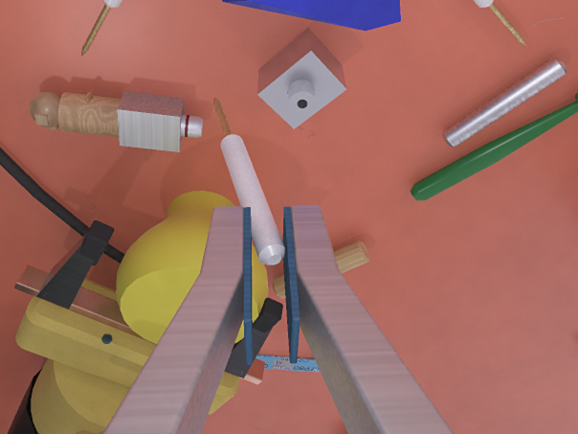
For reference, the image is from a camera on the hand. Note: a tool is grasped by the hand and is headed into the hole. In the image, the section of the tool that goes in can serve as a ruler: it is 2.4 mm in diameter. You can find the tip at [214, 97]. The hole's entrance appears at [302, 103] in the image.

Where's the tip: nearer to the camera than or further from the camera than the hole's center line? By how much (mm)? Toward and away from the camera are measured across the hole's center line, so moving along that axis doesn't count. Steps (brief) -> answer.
Tip at [214, 97], hole at [302, 103]
Gap along the axis ≈ 18.7 mm
Pushed straight in, it lands at [218, 71]
Its miss has a component of 28.6 px nearer to the camera
Scale that way ≈ 2.32 px/mm
Offset = 28.6 / 2.32 = 12.3 mm
Answer: 12.3 mm nearer

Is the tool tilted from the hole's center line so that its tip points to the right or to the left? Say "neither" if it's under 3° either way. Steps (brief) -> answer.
Tip at [214, 97]
50 mm back along its center line: [247, 187]
If it were straight, that would be at [200, 190]
The difference has a component of 47.1 px to the right
At about 3.58 px/mm, that's 47.1 / 3.58 = 13.2 mm
Its back end leans asin(13.2 / 50) = 15° that way, so its tip points to the left
Answer: Left

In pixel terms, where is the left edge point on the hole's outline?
[297, 103]

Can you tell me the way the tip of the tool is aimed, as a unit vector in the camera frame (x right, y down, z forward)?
[-0.29, -0.65, 0.70]

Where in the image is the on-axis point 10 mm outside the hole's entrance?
[303, 117]
